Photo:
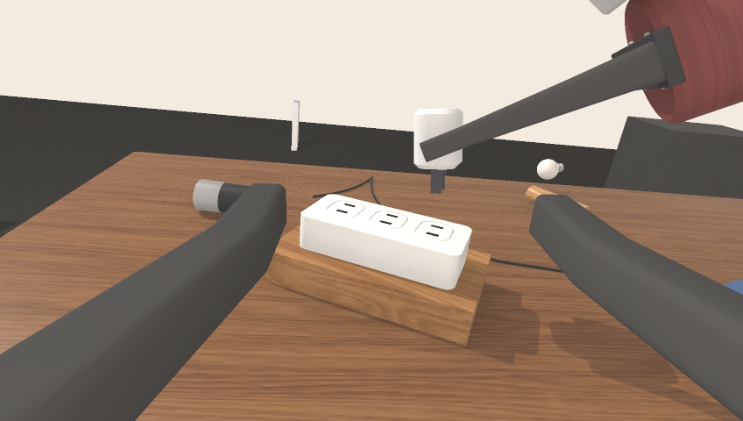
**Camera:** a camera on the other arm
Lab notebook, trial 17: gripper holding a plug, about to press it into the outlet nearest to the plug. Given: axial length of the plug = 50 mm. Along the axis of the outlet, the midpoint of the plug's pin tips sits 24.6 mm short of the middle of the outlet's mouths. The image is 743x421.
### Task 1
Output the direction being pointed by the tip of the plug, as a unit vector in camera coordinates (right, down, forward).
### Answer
[0.02, 0.97, 0.23]
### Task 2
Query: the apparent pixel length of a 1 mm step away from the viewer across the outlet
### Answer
0.6
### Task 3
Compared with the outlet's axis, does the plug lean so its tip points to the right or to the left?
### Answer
Right
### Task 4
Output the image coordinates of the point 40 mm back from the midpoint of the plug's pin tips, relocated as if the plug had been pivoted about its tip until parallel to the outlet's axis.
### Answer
(449, 127)
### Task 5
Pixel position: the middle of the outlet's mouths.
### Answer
(434, 230)
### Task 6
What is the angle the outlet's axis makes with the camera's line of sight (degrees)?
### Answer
66 degrees
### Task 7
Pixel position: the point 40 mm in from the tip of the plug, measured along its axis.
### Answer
(438, 125)
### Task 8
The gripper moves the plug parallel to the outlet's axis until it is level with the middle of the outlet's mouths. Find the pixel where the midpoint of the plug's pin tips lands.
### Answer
(431, 227)
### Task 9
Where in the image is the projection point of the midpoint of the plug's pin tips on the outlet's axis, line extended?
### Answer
(441, 194)
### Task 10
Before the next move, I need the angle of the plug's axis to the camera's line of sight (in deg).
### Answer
79 degrees
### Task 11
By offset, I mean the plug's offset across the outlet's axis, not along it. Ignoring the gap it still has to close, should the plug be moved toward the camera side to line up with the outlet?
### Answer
Yes
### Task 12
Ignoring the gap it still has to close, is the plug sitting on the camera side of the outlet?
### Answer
No
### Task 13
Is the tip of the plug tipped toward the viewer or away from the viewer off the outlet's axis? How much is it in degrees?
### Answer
Toward, 8 degrees
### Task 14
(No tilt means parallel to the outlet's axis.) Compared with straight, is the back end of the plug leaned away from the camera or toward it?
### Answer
Away from the camera
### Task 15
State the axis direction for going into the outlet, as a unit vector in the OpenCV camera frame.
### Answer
[-0.10, 0.92, 0.39]
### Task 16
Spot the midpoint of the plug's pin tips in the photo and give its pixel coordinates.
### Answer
(438, 191)
